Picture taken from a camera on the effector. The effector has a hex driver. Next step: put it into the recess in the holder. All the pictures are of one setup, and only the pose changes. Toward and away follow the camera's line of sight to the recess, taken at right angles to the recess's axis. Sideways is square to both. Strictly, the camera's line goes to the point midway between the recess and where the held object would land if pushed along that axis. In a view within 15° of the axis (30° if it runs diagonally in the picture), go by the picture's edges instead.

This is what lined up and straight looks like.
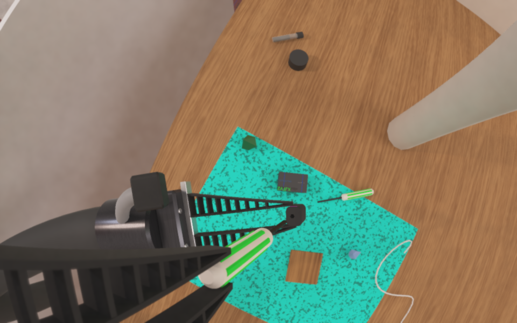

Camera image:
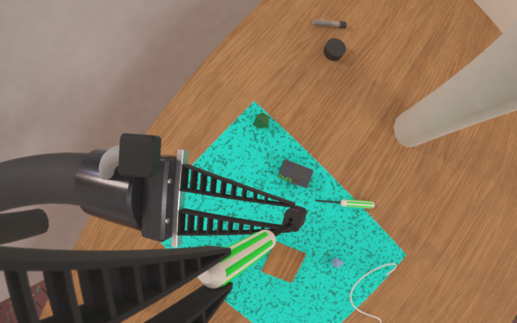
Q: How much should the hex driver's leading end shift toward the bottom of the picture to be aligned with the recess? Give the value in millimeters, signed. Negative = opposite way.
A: -3.5

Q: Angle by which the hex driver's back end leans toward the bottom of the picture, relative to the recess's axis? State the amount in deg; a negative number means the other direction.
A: -1.0

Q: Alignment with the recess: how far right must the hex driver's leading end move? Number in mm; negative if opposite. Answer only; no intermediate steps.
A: +0.6

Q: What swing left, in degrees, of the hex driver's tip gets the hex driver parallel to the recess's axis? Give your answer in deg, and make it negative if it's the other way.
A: +2.1
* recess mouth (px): (290, 219)
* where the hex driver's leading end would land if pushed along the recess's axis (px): (289, 224)

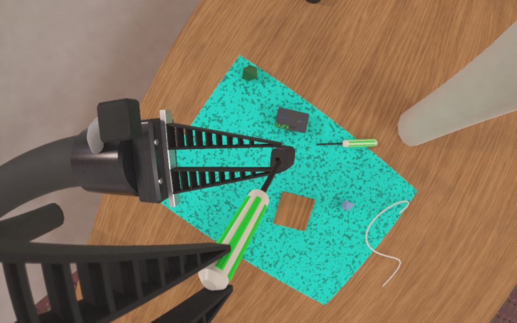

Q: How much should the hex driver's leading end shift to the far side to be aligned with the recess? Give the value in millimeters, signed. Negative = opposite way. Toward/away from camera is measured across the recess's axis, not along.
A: +2.7

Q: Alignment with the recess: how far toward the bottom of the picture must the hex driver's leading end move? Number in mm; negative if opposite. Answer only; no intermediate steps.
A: -2.0

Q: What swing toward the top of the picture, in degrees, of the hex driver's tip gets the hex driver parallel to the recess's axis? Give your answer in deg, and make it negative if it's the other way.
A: -14.1
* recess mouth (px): (277, 159)
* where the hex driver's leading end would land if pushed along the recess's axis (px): (281, 160)

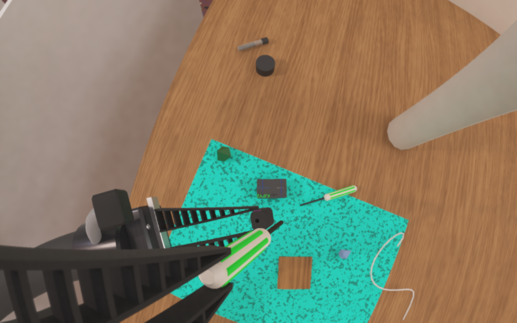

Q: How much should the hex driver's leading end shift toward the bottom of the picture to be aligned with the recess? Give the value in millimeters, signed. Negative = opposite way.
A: +2.1

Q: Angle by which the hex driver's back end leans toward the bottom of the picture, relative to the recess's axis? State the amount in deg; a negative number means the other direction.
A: 0.0

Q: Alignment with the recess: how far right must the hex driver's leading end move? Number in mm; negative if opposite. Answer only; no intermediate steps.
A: -23.2

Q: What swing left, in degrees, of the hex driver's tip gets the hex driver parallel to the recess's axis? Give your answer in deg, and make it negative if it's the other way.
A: 0.0
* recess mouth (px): (257, 220)
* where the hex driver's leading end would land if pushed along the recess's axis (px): (284, 219)

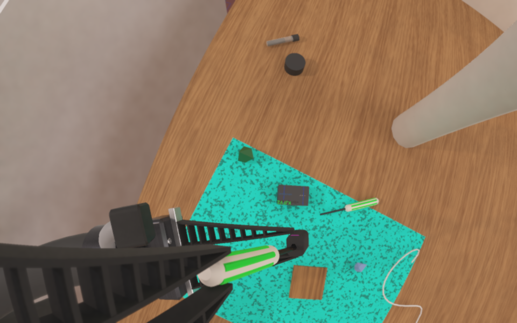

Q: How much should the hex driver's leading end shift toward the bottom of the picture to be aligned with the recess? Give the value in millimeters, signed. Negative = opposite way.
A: -1.1

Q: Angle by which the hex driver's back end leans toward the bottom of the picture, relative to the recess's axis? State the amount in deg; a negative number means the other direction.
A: -10.6

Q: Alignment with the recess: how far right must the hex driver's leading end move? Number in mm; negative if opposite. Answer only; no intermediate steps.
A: -1.0

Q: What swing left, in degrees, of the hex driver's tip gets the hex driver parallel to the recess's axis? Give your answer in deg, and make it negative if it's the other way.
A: +4.8
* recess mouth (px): (293, 245)
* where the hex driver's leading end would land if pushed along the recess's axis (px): (294, 247)

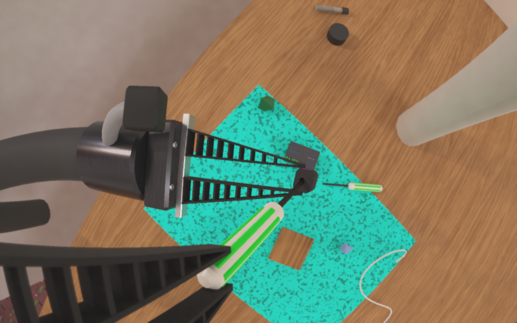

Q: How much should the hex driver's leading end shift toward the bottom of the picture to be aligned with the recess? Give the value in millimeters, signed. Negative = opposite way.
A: -0.9

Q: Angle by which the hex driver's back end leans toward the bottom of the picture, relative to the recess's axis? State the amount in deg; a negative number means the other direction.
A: +17.6

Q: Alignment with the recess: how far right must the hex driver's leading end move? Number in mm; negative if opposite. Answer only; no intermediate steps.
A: -0.7

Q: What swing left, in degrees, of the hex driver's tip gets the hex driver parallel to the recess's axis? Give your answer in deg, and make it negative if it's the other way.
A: +7.5
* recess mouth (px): (301, 180)
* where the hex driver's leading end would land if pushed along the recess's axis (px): (302, 181)

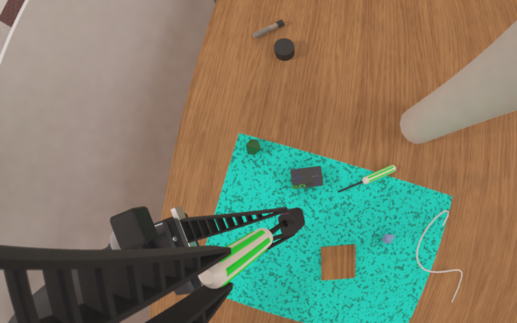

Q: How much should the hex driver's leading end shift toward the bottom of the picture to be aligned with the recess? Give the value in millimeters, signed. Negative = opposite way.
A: +2.3

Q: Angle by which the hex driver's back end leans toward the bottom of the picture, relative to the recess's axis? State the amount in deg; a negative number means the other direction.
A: -5.8

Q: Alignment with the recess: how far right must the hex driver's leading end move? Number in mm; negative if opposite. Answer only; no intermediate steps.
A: +0.7

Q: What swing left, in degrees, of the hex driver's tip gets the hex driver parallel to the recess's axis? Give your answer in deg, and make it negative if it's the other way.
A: -7.0
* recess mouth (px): (285, 224)
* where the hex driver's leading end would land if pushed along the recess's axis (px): (284, 221)

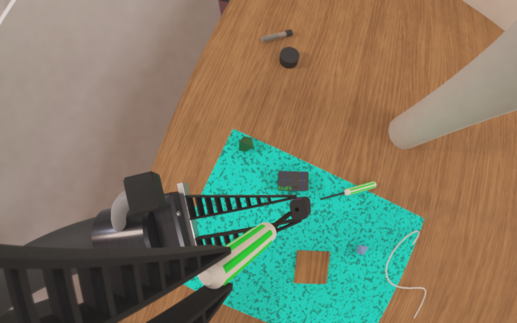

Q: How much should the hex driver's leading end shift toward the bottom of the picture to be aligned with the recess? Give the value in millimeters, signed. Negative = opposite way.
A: -0.5

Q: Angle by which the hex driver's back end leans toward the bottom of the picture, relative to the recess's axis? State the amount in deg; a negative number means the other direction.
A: +3.8

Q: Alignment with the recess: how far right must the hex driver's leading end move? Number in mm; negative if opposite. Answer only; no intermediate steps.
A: +2.0

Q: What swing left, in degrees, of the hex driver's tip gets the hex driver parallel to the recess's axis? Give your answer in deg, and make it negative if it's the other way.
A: +2.7
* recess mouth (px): (296, 209)
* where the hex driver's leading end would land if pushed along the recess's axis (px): (294, 210)
